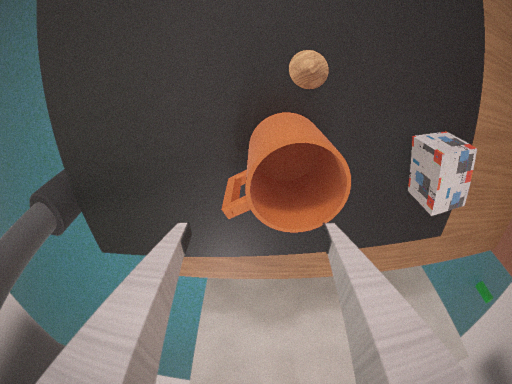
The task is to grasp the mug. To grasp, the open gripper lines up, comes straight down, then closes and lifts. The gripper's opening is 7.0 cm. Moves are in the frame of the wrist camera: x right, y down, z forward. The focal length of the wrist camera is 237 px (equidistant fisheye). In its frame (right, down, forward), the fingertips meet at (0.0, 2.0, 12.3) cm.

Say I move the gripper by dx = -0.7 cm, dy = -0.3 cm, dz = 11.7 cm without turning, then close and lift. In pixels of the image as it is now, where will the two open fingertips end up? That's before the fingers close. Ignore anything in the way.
(214, 207) and (283, 208)

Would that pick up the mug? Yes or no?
No
